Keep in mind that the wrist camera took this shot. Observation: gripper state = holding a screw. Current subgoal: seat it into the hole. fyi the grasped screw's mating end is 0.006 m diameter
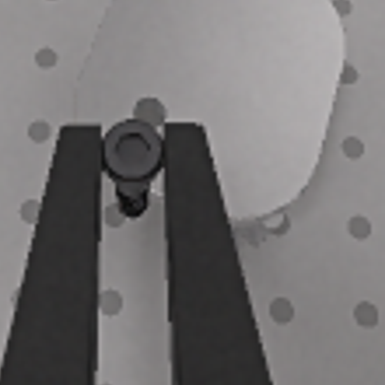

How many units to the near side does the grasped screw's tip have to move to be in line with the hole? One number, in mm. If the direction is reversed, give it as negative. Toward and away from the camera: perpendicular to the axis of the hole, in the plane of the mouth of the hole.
-19

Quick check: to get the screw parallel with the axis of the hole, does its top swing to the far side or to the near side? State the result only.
Far side

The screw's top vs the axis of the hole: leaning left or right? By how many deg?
2° left

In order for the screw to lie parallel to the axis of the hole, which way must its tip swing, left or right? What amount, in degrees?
2° left
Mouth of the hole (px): x=149, y=112
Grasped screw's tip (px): x=132, y=202
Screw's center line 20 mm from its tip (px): x=132, y=180
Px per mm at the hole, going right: 5.0
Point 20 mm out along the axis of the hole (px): x=156, y=76
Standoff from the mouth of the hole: 2 mm
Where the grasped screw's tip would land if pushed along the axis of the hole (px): x=132, y=205
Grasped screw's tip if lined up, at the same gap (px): x=150, y=109
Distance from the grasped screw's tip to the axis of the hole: 19 mm
